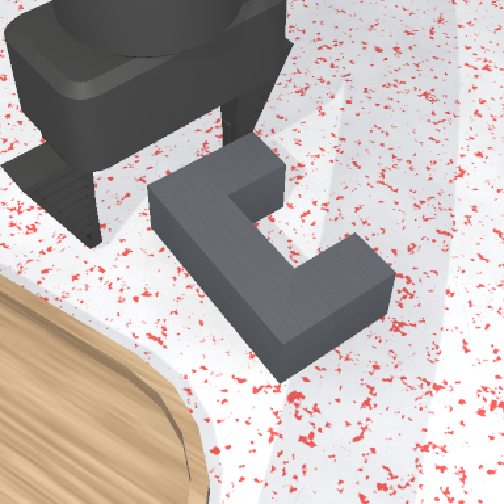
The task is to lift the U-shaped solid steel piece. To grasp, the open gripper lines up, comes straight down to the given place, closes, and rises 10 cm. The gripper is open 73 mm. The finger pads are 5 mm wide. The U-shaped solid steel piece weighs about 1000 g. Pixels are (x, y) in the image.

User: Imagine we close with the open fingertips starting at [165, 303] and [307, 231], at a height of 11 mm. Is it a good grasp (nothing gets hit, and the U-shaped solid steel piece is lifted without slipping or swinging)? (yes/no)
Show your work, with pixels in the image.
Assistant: Way in: clear.
The fingers overlap it by 19 mm from their tips.
Width at the pads: 25 mm
Once gripped, the pads press on it head-on.
Weight: about 1000 g
Center of mass: [256, 253], 11 mm horizontally from the middle of where it's gripped
The pads can hold that.
Answer: yes
